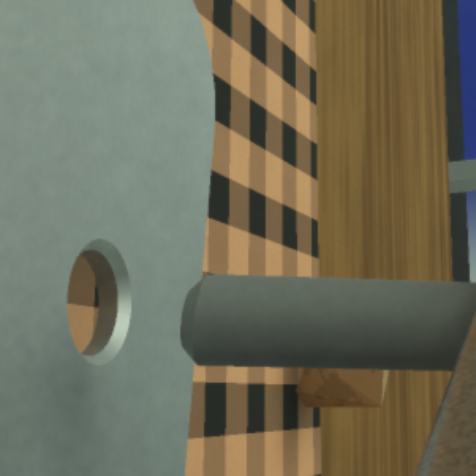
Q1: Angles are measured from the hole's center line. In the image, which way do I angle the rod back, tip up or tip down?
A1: Tip down

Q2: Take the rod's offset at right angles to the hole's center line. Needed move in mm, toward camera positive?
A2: -3.3 mm

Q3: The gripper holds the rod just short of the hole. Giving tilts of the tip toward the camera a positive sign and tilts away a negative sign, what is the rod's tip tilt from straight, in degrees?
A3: +11.8°

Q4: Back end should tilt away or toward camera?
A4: toward

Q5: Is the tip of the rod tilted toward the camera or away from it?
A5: toward

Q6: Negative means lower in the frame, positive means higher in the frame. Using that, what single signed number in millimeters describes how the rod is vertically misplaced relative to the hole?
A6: -2.4 mm

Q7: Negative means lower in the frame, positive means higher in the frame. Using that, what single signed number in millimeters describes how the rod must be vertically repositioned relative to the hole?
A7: +2.4 mm
